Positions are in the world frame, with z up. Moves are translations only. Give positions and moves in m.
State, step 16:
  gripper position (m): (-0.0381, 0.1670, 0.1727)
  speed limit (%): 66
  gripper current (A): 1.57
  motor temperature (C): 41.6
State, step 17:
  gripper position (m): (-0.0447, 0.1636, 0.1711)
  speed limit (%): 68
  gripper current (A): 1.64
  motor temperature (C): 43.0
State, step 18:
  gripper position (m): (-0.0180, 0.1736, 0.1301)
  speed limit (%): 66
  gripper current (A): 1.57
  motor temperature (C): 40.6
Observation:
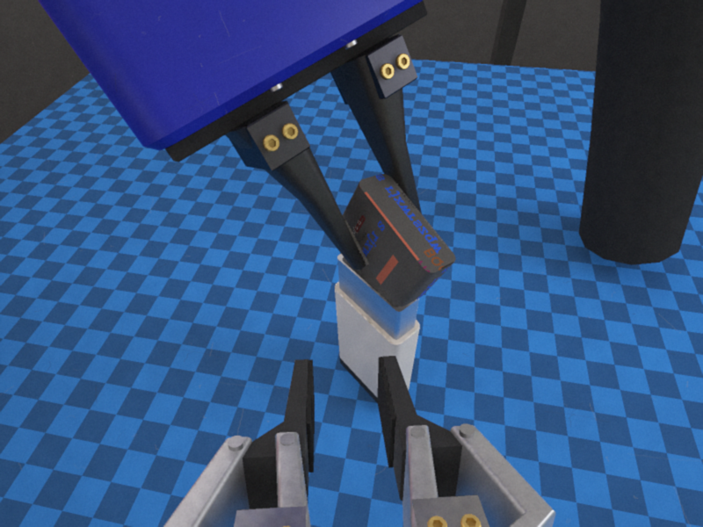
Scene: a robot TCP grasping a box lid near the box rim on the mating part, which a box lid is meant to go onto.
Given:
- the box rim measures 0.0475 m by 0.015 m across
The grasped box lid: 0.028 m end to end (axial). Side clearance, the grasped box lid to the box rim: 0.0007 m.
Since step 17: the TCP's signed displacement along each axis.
(0.0267, 0.0100, -0.0410)
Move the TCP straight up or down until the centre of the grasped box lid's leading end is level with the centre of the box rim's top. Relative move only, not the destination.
(0.0000, 0.0000, -0.0167)
